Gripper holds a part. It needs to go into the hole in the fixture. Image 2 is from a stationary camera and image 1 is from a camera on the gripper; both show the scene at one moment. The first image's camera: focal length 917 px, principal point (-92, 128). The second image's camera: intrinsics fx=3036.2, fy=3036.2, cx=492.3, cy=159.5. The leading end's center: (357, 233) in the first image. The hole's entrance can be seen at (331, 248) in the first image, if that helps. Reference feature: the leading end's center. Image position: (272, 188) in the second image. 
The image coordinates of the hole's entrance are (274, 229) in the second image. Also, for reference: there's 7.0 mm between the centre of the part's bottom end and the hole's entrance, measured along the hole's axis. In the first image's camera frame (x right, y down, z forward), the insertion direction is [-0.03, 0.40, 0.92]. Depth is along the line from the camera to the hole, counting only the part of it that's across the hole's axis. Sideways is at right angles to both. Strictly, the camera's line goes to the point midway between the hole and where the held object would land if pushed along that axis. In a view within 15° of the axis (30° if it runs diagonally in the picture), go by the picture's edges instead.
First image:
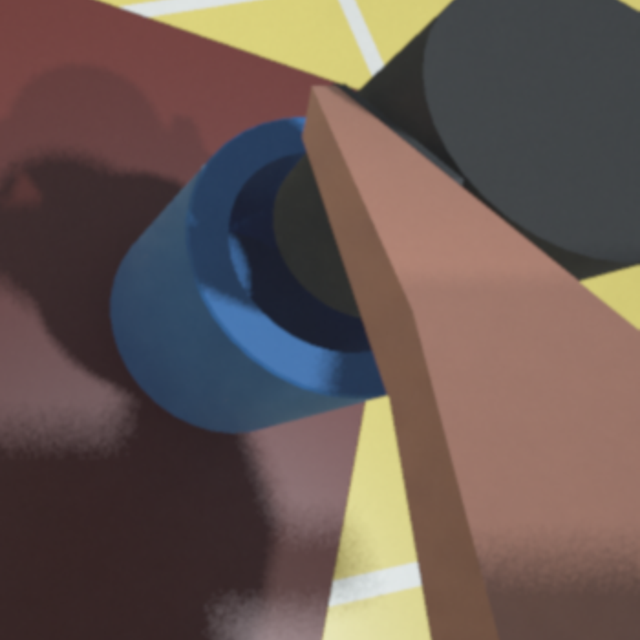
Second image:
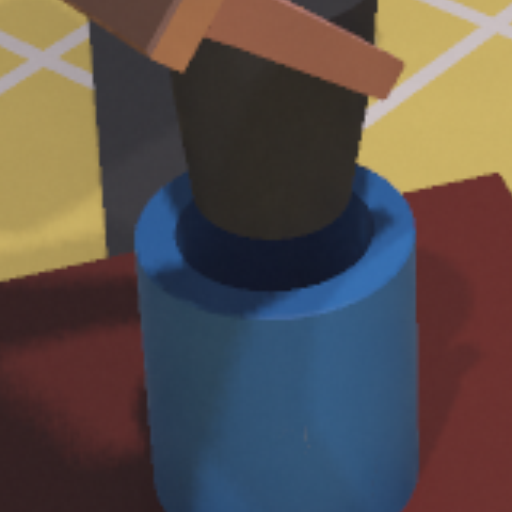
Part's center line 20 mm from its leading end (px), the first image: (459, 175)
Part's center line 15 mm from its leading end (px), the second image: (271, 99)
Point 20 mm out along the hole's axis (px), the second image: (268, 108)
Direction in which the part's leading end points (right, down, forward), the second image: [-0.04, 0.78, 0.62]
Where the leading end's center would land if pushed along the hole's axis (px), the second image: (274, 230)
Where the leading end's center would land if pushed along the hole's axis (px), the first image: (331, 249)

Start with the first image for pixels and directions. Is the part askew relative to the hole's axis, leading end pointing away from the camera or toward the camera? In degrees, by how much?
Toward, 3 degrees

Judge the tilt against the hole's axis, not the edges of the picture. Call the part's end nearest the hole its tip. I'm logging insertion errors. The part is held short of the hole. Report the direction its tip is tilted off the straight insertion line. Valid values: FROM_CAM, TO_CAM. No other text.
TO_CAM

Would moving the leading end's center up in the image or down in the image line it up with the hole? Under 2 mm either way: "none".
none

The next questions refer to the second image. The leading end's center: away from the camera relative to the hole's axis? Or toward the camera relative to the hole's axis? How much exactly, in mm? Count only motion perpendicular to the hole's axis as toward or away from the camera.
0 mm

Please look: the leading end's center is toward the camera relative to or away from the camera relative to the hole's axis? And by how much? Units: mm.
0 mm
